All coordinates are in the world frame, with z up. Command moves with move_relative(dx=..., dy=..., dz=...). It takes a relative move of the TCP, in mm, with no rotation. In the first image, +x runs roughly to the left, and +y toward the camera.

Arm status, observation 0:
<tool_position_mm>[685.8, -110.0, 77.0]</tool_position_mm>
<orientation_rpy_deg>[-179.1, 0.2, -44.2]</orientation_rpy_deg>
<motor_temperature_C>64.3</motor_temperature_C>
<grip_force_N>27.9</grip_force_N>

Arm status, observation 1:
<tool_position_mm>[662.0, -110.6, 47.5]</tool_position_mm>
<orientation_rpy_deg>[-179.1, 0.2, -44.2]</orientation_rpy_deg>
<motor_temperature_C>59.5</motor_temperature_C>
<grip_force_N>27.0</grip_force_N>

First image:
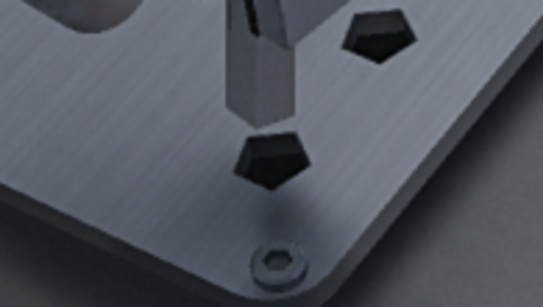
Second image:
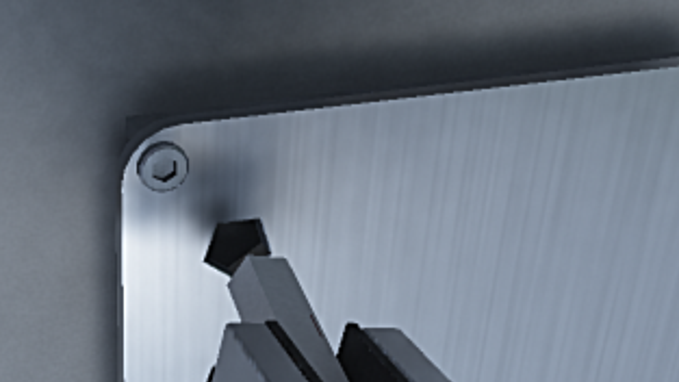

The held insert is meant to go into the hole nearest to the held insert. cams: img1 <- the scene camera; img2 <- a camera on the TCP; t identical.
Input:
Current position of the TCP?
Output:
[662.0, -110.6, 47.5]

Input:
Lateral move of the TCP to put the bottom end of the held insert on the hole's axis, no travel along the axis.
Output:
move_relative(dx=0.3, dy=-0.4, dz=0.0)

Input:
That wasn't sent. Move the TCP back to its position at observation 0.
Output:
move_relative(dx=23.8, dy=0.6, dz=29.5)
